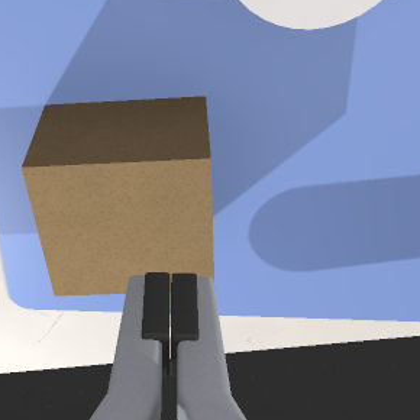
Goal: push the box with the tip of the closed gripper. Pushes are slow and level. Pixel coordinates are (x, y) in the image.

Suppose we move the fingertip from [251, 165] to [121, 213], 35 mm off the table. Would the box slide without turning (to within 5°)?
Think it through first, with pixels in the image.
In the image, it goes mostly left.
The center of mass is at [129, 197]. Projected to the push's height, it's at [127, 210].
The push's line passes through the center of mass.
Pushing left, through the center of mass, slides it with almost no turn.
Answer: Yes.
